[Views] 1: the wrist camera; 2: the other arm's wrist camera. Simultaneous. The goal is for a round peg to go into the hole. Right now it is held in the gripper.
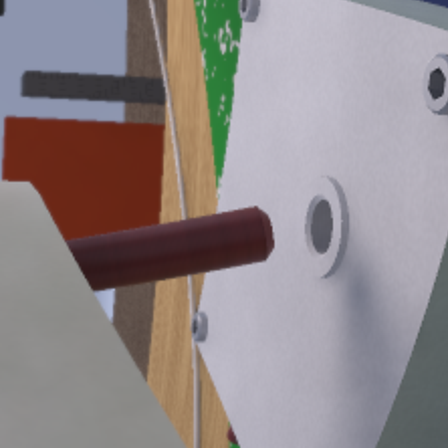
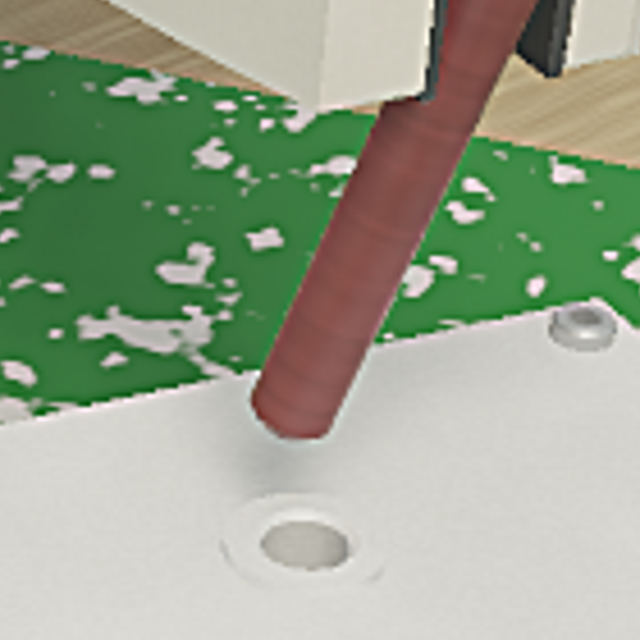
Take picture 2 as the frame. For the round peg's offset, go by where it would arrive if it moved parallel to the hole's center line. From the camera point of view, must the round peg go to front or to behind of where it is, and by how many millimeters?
To front, 3.2 mm

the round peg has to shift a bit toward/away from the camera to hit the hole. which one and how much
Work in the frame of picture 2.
toward, 3.2 mm

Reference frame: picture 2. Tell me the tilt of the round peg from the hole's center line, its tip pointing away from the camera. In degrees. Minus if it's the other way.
-3

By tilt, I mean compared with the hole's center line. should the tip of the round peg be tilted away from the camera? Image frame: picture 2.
yes

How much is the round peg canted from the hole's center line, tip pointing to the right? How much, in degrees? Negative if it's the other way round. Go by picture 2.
-17

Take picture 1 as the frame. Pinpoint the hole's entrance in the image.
(318, 226)

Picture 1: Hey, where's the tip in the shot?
(269, 231)

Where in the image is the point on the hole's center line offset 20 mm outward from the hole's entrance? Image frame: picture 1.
(187, 222)

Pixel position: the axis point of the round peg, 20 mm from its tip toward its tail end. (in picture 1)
(125, 258)

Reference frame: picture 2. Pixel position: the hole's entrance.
(306, 539)

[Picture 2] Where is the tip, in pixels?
(284, 424)

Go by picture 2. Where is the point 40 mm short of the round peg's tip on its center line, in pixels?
(481, 4)

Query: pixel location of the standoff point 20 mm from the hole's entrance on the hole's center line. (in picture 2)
(327, 340)

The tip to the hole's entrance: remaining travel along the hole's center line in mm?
9.5 mm

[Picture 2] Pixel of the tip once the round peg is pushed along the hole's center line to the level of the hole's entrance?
(276, 515)

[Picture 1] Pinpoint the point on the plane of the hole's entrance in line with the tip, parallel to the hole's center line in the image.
(331, 233)
